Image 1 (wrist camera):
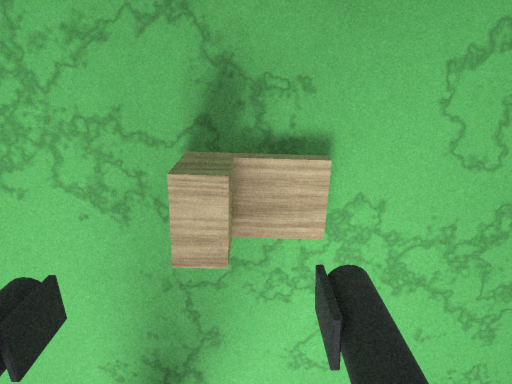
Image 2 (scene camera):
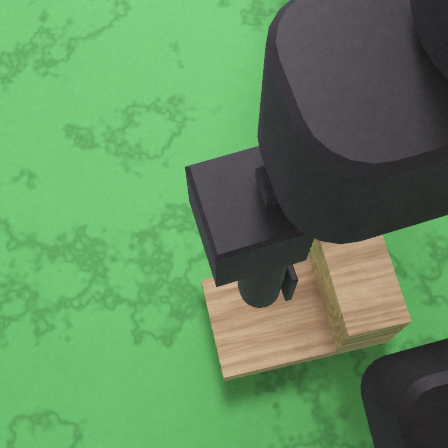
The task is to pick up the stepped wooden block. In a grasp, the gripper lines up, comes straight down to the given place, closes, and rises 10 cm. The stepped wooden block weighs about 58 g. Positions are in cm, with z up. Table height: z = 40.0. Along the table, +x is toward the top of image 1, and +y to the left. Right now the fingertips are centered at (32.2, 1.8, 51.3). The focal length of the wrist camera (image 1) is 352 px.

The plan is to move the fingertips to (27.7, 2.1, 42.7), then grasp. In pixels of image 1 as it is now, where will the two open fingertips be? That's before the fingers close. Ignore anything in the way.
(148, 272) and (280, 267)

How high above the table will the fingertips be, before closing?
2.7 cm

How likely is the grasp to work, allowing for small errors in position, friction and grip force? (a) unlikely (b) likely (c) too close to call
a

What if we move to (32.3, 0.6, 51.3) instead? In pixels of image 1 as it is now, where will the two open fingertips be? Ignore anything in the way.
(101, 295) and (354, 286)

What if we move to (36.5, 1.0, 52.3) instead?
(40, 166) and (365, 153)

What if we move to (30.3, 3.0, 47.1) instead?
(90, 274) and (266, 267)
